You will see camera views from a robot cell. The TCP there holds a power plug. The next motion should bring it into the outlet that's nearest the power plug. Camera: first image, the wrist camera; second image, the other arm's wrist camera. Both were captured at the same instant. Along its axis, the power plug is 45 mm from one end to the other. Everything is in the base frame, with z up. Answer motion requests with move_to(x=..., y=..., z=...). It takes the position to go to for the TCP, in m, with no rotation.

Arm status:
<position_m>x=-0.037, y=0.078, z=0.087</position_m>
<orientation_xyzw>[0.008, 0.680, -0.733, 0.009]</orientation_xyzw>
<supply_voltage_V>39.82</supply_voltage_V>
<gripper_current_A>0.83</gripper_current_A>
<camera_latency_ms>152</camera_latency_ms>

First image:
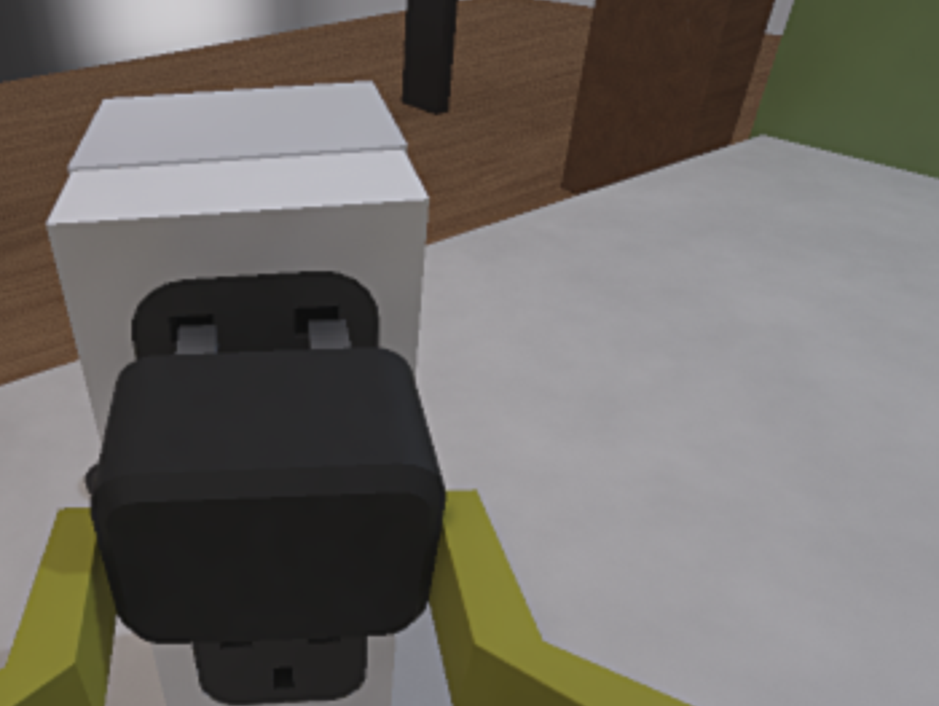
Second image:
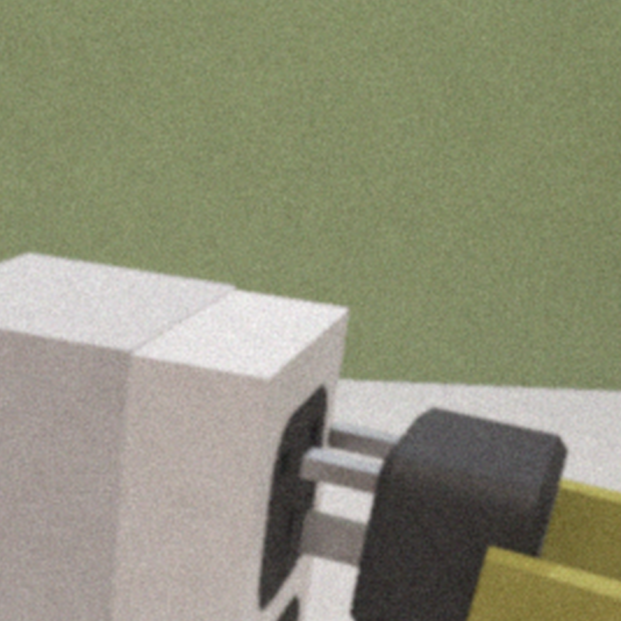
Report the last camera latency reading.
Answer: 152 ms
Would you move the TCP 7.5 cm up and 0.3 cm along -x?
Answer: move_to(x=-0.040, y=0.078, z=0.162)
